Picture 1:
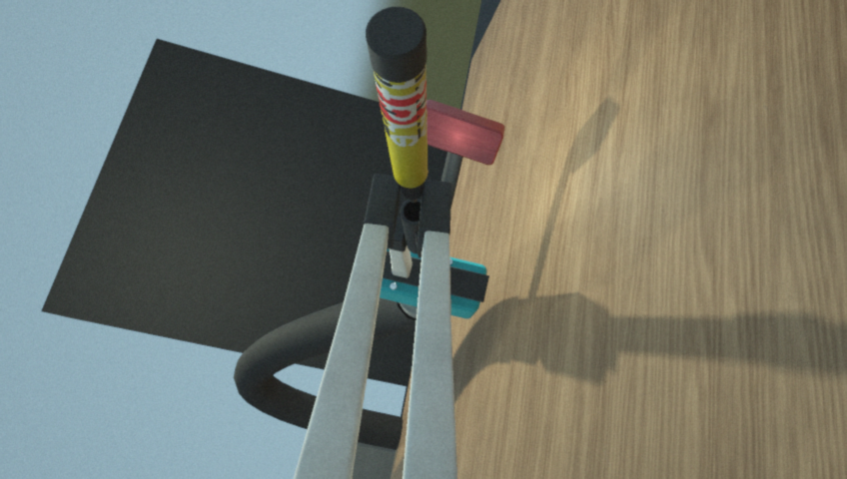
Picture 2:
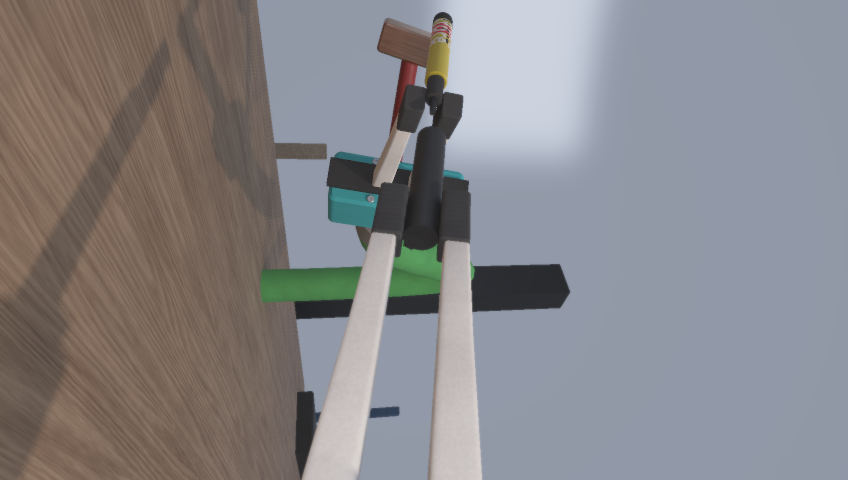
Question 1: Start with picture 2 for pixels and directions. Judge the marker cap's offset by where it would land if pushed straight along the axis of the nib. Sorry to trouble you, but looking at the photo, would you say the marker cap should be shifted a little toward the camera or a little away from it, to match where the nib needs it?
away

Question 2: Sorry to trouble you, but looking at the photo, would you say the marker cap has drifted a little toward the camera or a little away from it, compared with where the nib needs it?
toward

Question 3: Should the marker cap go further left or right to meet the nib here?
left
